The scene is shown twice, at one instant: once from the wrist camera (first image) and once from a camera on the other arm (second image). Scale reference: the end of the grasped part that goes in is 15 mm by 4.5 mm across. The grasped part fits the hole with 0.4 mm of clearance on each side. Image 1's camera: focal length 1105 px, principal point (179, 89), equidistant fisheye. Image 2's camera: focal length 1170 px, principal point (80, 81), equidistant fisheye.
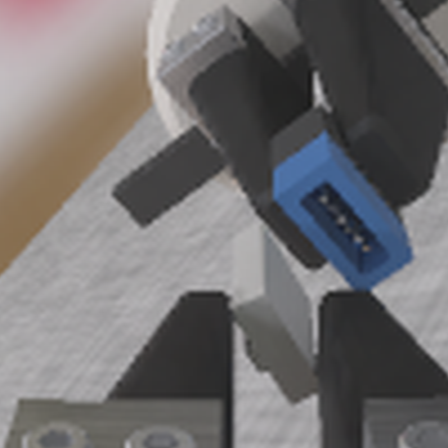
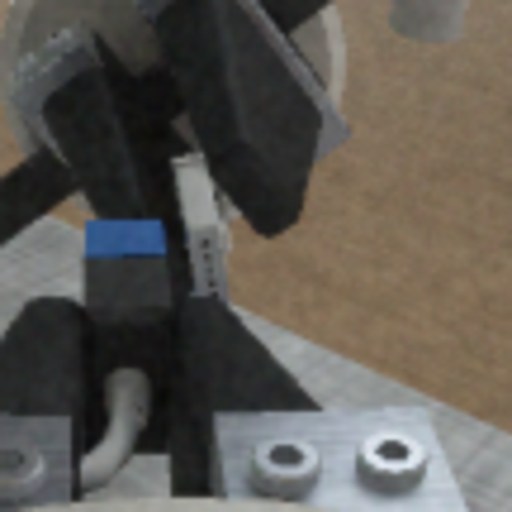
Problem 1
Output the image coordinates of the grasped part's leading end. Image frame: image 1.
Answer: (273, 268)
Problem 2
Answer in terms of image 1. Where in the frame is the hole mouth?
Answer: (346, 229)
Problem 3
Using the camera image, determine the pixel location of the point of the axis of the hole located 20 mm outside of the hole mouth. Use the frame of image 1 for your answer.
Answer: (359, 299)
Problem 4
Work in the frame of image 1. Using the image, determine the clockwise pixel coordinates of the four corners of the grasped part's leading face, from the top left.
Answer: (234, 234), (262, 220), (311, 301), (284, 314)
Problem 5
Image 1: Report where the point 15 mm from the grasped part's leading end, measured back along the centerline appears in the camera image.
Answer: (276, 321)
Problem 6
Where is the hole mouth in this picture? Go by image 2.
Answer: (122, 289)
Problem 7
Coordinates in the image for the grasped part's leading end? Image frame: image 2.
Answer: (210, 277)
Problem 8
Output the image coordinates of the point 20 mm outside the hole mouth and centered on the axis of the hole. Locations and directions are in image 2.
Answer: (119, 224)
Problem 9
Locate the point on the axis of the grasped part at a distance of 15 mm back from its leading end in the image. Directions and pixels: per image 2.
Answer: (201, 227)
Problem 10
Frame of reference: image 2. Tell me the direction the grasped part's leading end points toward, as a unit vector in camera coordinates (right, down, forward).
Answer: [-0.01, 0.32, -0.95]
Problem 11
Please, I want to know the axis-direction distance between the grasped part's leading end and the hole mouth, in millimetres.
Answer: 0
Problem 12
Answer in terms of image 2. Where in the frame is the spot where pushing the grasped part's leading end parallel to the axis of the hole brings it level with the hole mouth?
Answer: (210, 277)
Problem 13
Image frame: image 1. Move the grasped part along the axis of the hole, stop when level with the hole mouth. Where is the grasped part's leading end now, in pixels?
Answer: (273, 268)
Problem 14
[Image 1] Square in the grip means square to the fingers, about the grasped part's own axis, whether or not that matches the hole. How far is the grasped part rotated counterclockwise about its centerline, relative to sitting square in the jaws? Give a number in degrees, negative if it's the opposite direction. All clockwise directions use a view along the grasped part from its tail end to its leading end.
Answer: 28
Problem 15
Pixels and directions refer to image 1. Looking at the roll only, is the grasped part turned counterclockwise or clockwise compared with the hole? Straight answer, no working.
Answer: clockwise
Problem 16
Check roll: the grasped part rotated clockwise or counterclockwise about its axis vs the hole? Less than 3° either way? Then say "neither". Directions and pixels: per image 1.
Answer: clockwise
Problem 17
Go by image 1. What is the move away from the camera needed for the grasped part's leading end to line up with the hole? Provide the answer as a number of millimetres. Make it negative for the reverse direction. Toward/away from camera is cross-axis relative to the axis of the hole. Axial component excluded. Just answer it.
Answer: -5
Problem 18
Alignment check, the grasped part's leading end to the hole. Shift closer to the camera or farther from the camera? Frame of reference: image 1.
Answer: closer
